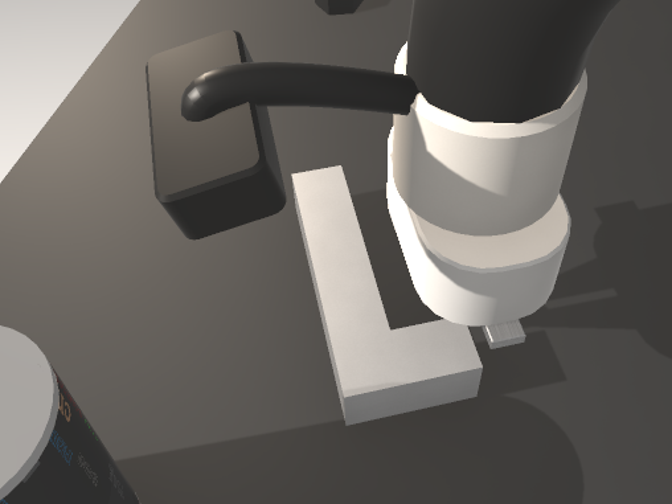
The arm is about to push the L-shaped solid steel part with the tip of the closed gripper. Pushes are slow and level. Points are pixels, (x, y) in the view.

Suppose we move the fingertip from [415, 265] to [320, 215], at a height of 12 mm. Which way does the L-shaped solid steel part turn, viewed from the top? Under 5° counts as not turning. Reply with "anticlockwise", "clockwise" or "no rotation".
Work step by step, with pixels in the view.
In the view, it goes mostly left.
The center of mass is at [360, 299].
The push's line passes above the center of mass.
Pushing left, above the center of mass, turns it counterclockwise.
Answer: anticlockwise
